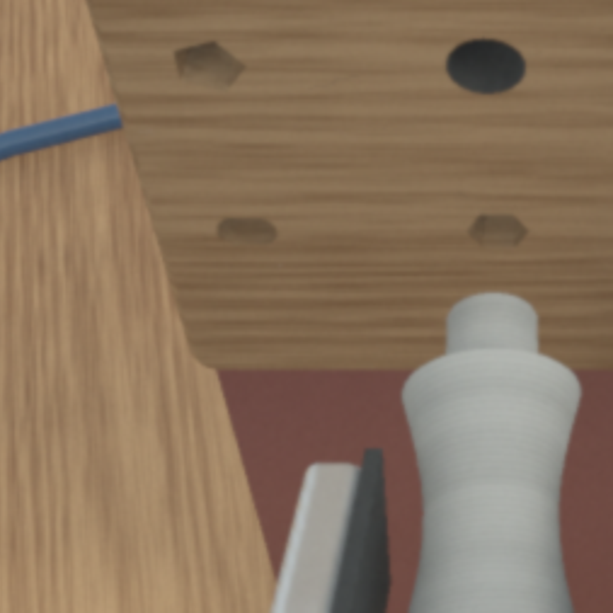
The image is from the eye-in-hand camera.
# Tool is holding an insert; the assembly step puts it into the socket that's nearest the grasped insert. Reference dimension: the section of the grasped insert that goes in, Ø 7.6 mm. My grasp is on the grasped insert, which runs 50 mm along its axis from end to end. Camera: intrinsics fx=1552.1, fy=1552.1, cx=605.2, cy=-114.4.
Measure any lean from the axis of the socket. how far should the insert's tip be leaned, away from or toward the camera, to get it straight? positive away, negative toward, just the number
+2.8°
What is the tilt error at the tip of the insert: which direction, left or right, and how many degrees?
Left, 3.1°
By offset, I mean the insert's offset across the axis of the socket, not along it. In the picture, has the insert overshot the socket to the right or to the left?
It has overshot to the right.
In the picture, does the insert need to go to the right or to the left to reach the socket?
It needs to go to the left.
